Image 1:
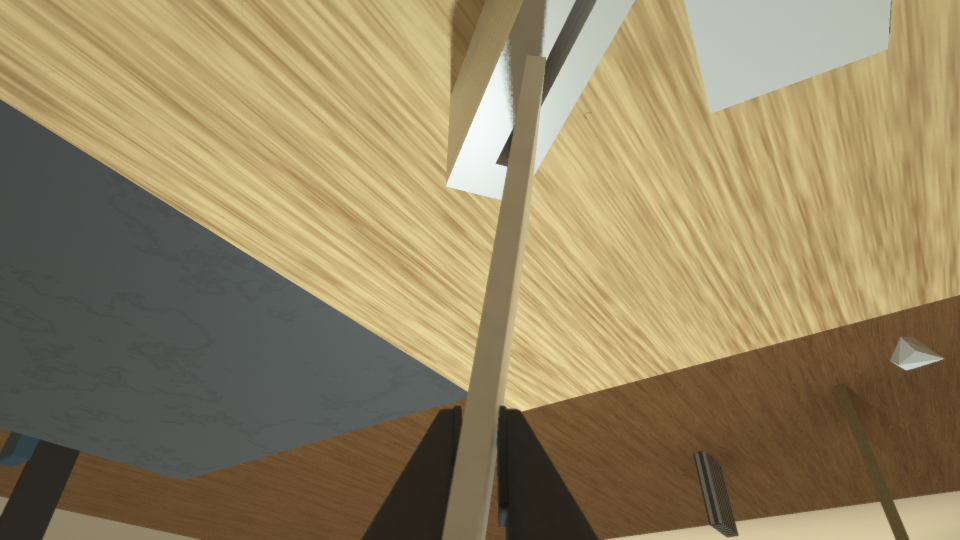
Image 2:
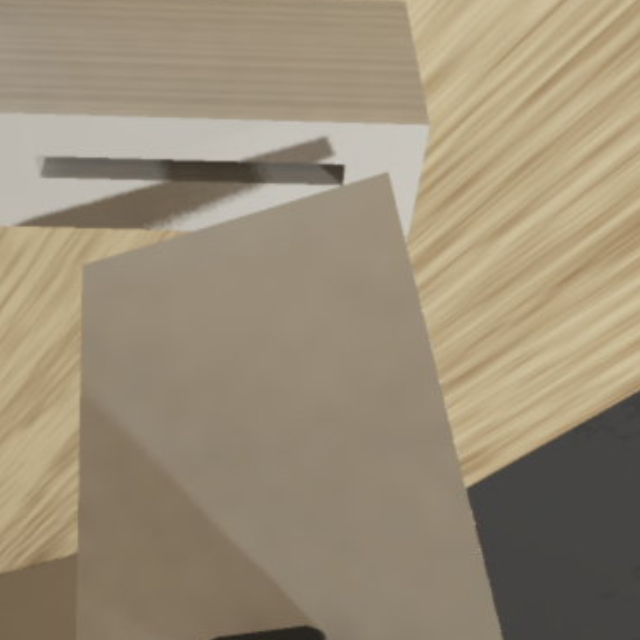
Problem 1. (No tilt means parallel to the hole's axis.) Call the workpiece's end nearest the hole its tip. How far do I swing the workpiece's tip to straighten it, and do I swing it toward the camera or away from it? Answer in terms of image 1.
2°, away from the camera
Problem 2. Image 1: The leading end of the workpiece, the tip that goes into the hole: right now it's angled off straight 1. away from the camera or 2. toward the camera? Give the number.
2
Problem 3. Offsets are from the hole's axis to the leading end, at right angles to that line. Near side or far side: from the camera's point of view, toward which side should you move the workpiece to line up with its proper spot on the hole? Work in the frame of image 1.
Near side
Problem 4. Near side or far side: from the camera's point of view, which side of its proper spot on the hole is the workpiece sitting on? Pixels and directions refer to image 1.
Far side
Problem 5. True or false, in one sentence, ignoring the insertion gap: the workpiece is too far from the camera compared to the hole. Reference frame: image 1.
True, it is too far from the camera.
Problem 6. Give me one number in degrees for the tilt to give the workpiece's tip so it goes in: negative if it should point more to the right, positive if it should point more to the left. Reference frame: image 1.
+9°
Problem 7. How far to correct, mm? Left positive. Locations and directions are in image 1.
-4 mm
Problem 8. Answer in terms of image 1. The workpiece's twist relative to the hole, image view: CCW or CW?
CCW
